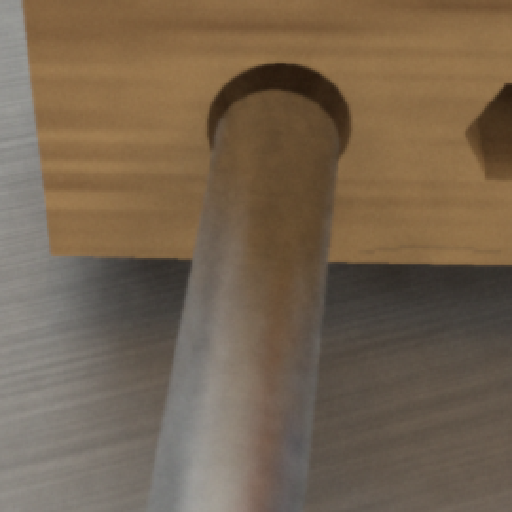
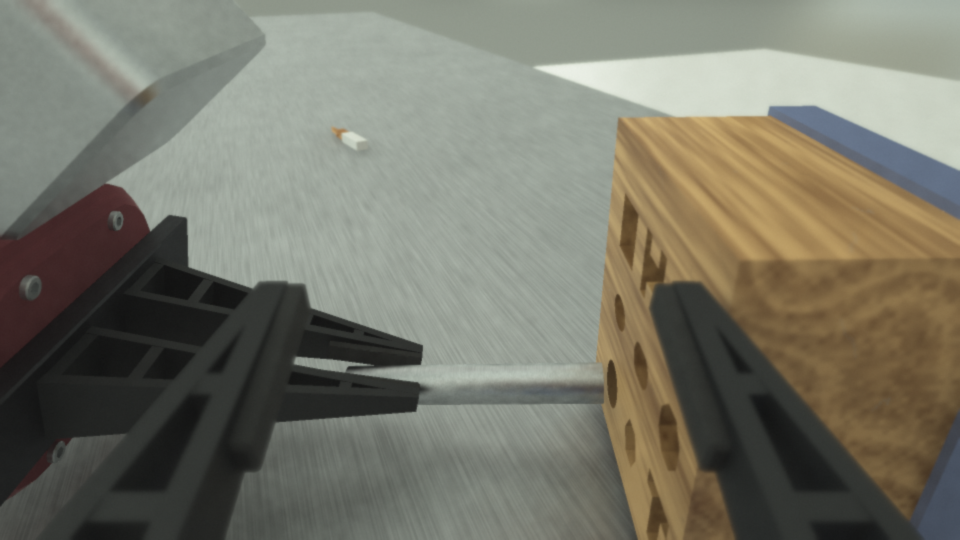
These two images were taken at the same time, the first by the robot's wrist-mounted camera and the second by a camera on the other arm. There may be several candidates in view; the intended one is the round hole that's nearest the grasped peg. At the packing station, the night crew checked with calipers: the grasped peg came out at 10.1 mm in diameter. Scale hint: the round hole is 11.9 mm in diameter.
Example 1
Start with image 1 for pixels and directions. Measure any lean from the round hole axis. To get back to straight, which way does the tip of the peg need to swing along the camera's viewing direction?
Away from the camera
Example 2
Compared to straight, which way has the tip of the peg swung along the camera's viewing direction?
Toward the camera
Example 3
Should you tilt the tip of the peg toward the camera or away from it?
away
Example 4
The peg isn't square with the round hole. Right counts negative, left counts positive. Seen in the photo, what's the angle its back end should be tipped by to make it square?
-5.1°
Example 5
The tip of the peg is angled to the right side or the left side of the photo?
It is angled to the right side.
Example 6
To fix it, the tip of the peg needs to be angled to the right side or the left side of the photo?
It needs to be angled to the left side.
